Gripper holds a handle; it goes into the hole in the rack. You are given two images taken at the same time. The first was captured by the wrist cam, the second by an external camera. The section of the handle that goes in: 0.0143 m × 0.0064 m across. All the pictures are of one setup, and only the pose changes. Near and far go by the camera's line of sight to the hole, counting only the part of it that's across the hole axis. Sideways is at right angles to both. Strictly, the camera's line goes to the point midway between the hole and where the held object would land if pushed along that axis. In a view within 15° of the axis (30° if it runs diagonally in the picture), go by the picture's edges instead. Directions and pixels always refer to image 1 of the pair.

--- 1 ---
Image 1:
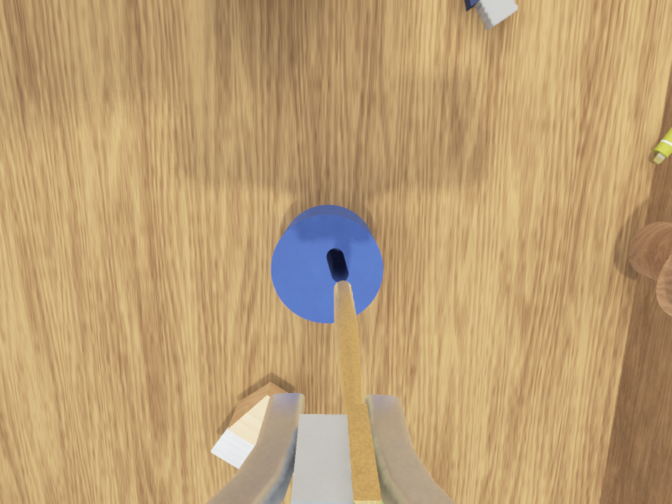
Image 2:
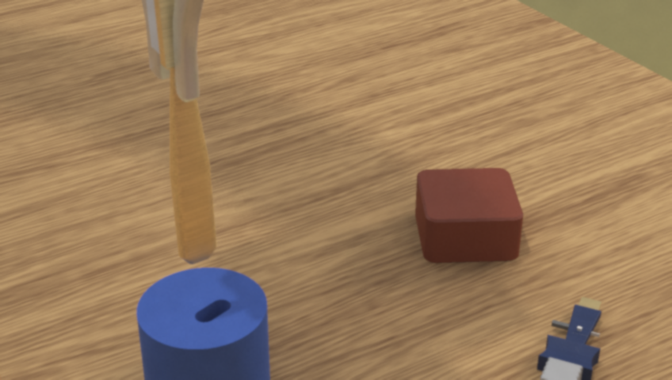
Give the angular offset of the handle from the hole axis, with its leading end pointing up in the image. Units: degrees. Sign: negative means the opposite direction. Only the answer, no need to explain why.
1
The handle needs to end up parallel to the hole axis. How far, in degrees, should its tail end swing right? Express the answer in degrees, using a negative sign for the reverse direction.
-1
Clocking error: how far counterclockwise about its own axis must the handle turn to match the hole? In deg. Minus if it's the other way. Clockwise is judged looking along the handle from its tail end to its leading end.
16
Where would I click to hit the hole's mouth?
x=337, y=265
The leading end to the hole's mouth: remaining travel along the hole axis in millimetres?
27 mm

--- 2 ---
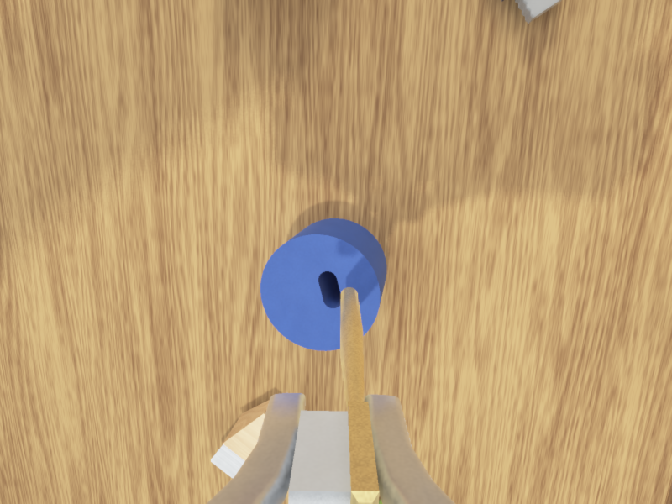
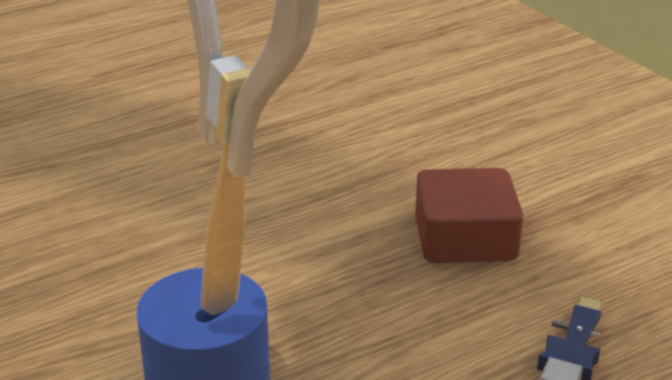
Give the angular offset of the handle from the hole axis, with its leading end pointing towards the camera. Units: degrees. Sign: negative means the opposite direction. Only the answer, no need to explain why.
-6
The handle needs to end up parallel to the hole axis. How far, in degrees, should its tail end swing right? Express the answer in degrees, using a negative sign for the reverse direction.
-8
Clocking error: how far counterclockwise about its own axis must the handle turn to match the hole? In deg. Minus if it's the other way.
15
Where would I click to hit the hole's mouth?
x=330, y=290
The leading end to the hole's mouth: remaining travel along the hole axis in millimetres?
7 mm

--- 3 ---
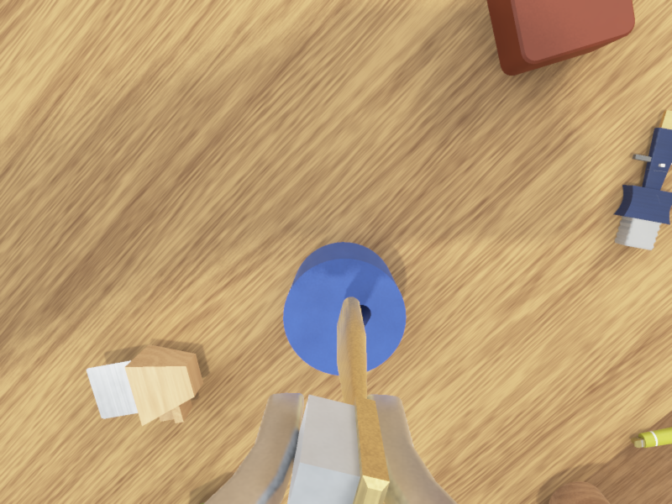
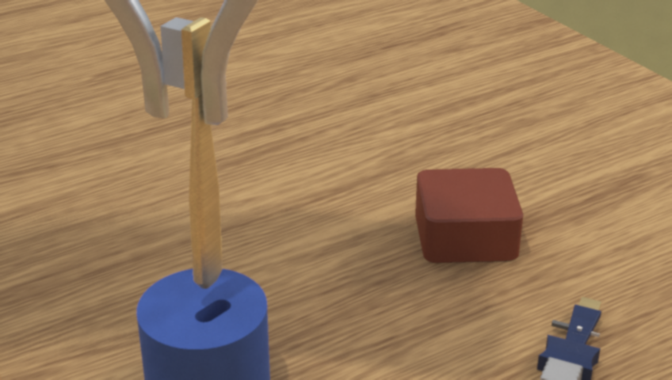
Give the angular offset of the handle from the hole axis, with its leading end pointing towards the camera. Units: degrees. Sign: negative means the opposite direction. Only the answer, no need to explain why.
-3
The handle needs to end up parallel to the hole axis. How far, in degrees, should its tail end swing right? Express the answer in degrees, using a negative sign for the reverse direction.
0
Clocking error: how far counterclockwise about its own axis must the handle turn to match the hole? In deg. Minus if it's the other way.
-14
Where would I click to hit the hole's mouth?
x=356, y=322
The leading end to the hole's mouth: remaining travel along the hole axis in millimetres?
7 mm
